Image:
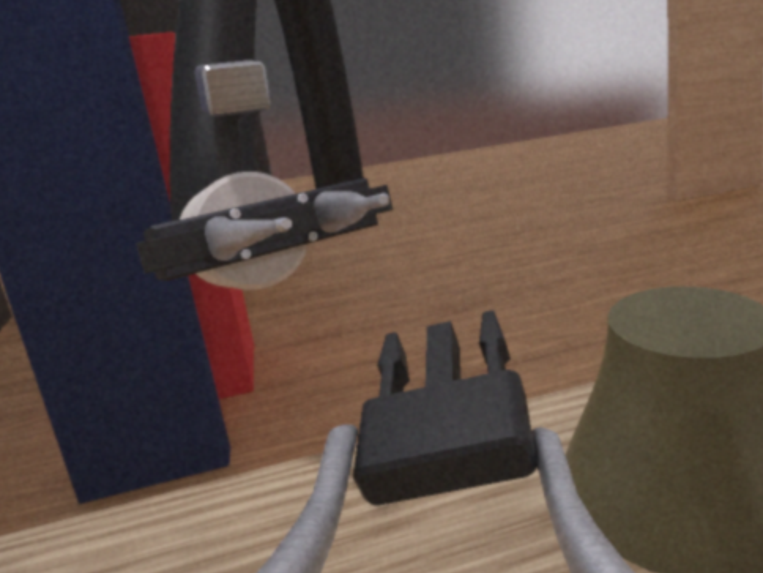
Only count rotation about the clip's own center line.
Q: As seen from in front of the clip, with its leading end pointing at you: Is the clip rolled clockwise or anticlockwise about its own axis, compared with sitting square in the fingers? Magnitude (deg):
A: clockwise, 17 degrees

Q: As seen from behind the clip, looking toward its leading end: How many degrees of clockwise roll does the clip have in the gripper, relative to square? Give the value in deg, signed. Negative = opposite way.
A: -17
